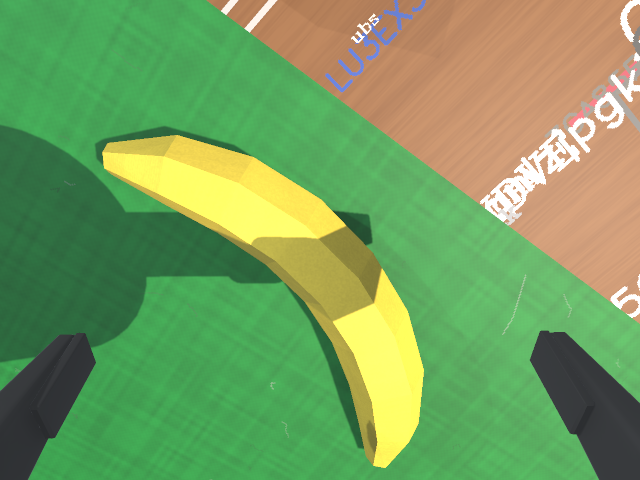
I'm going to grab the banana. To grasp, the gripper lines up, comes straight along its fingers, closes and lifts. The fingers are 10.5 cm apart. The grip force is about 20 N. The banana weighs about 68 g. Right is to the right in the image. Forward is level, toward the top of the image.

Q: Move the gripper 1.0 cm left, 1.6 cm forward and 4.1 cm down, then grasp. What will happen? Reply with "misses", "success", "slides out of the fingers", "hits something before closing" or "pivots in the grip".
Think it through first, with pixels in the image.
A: Open fingertips: (113, 234) and (447, 233)
Their height above the table: 2.0 cm
Way in: clear.
The fingers overlap it by 0.7 cm from their tips.
They meet a corner or a slope.
That's too steep for friction to hold.
Answer: slides out of the fingers

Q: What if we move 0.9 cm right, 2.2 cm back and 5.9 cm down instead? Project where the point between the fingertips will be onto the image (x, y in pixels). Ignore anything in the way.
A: (338, 317)

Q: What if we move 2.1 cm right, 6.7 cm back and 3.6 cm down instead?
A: (373, 459)
